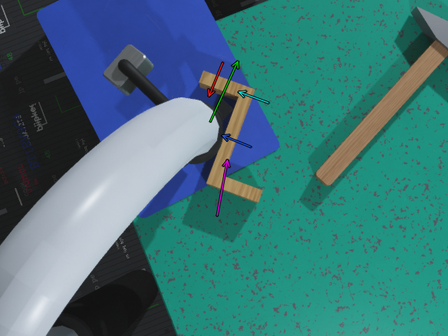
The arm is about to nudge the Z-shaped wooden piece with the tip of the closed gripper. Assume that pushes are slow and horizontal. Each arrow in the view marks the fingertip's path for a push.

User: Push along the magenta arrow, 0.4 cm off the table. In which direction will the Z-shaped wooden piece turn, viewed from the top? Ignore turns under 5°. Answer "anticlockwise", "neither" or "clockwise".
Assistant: neither
